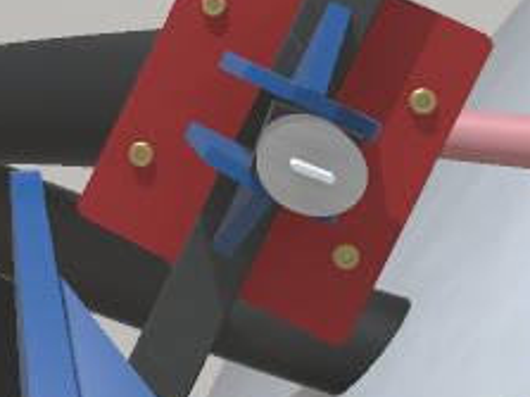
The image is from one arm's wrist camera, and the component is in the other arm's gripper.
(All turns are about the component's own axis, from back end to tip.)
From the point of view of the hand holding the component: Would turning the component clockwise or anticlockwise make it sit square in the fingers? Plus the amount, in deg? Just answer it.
4.9 degrees anticlockwise
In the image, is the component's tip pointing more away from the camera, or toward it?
toward
